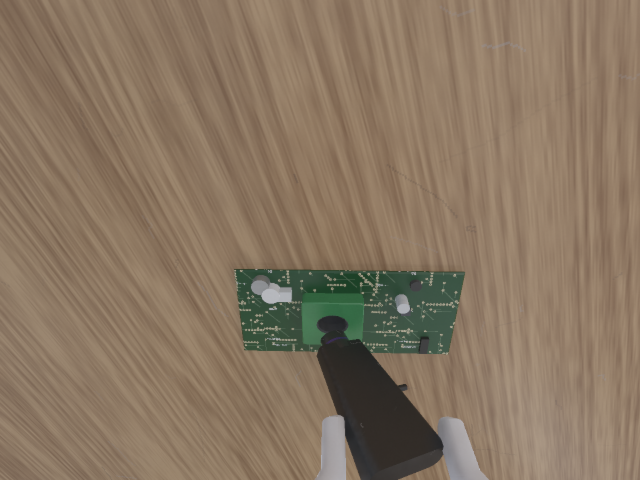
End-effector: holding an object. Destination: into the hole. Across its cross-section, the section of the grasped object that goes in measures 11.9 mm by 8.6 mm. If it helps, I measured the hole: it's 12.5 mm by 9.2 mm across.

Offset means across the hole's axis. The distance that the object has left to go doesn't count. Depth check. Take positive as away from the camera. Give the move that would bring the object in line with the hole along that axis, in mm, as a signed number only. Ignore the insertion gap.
-2.7

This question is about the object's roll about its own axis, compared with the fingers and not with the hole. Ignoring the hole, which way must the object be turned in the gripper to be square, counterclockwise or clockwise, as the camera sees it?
It must be turned counterclockwise in the gripper.

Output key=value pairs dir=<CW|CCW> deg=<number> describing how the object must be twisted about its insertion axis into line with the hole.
dir=CCW deg=14

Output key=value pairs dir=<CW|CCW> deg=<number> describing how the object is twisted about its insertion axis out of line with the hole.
dir=CW deg=14

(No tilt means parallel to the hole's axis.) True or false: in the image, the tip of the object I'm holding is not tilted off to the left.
False

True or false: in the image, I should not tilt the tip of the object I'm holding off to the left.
True

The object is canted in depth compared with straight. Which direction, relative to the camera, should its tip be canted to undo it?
Away from the camera

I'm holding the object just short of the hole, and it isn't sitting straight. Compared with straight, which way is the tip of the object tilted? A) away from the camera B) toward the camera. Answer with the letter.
B
